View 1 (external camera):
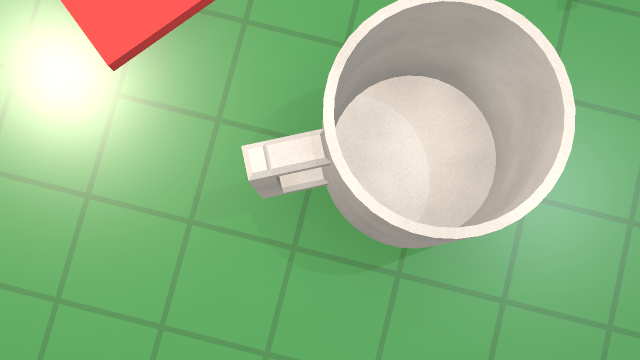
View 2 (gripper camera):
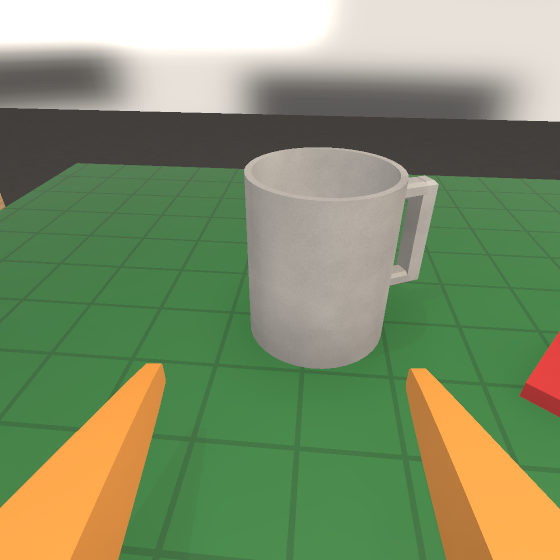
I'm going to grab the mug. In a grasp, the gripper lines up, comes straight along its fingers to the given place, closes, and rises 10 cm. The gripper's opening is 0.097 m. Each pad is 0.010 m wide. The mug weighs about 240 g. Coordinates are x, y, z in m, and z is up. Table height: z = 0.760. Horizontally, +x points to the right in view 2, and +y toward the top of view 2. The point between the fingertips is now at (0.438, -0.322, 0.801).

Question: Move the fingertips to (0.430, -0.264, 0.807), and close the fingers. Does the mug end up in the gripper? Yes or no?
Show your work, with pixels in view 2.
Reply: Open fingertips: (173, 280) and (363, 283)
Their height above the table: 0.047 m
Way in: a finger hits the mug at (366, 285).
Answer: No

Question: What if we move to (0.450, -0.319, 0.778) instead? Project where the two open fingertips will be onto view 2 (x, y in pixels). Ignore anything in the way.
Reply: (201, 404) and (424, 408)

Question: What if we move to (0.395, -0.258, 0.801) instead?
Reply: (112, 282) and (295, 285)
